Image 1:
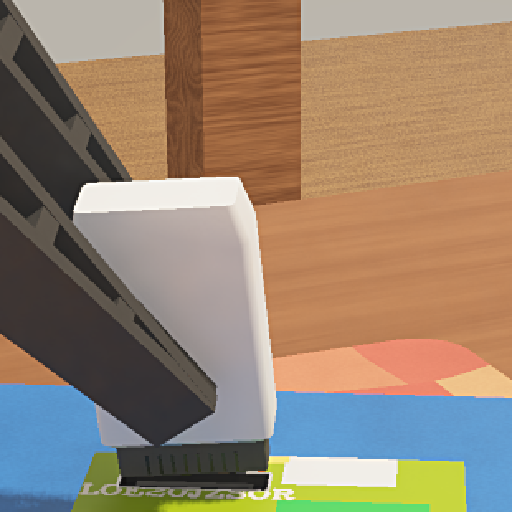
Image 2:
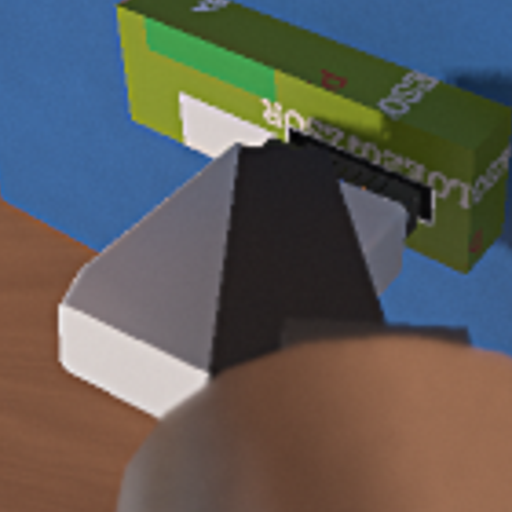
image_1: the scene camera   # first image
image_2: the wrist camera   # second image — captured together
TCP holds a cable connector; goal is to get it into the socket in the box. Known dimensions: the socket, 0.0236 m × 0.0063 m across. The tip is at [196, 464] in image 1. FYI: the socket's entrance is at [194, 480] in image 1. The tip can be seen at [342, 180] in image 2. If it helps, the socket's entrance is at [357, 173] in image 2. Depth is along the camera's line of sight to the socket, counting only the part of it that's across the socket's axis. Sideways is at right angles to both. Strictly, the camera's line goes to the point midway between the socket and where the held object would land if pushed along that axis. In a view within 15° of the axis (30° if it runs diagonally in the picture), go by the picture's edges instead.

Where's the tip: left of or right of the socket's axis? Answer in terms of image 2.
Left
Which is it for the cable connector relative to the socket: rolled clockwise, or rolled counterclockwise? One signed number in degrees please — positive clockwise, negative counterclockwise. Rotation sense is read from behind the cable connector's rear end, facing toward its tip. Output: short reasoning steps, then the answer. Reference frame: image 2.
Across its tip, its midline runs from [270, 153] to [419, 209]
Matched to the socket, that would run from [270, 153] to [419, 209]
So it's rolled about 0°
=> 0
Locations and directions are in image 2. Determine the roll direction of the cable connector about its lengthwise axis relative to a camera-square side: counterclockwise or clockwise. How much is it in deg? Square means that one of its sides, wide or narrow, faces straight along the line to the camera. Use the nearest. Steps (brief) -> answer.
Across its tip, its midline runs from [270, 153] to [419, 209]
Square to the camera, that would run from [283, 119] to [402, 242]
So it's rolled about 33° counterclockwise
=> Counterclockwise, 33°
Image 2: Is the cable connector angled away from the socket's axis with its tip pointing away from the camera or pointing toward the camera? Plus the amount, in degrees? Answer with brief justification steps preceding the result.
If it were straight, the cable connector would be seen about 52° from end-on
It's seen about 42° from end-on
Its rear end leans 52 - 42 = 10° toward the camera, so its tip points away from the camera
=> Away, 10°
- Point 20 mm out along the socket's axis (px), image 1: [192, 364]
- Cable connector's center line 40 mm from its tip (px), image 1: [164, 239]
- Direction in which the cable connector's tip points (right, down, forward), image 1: [0.05, 0.85, 0.52]
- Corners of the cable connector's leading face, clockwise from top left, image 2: [271, 135], [421, 190], [417, 227], [269, 170]
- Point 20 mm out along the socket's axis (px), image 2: [273, 258]
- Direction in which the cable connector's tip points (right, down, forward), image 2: [0.57, -0.41, 0.71]
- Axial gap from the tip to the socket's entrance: 3.2 mm
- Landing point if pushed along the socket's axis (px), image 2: [355, 167]
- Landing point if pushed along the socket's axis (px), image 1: [196, 482]
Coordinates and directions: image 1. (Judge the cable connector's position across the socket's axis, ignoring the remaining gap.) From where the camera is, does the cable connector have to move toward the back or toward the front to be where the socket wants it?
back
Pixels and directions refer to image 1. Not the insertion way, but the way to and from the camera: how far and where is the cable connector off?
1.0 mm too close to the camera
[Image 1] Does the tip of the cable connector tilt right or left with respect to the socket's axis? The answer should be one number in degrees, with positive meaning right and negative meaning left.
6
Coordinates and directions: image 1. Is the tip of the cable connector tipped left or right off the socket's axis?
Right
